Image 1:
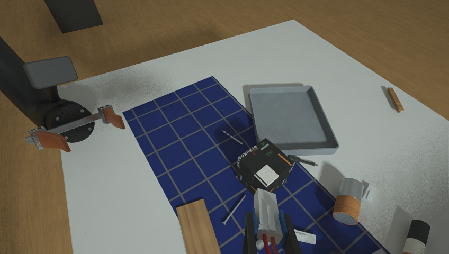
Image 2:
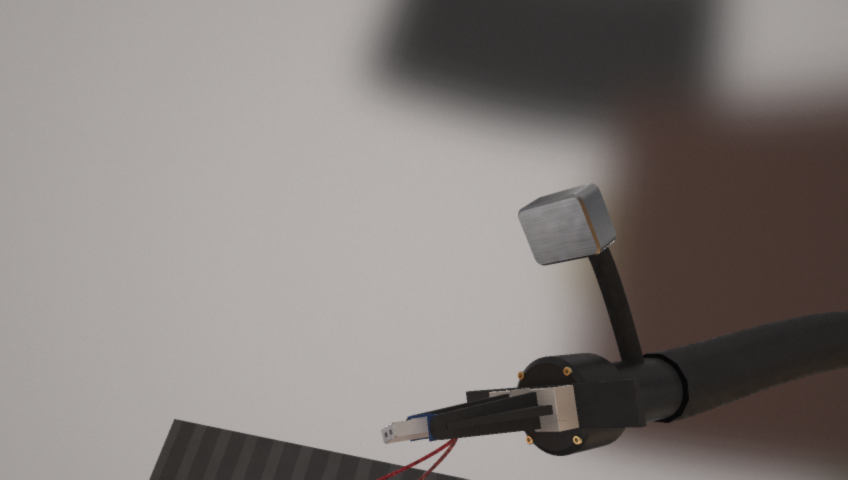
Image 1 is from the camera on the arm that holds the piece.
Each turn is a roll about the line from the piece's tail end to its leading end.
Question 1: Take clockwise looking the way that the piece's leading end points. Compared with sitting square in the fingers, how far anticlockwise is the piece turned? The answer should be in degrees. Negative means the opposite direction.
-17
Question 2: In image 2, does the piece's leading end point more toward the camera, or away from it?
Toward
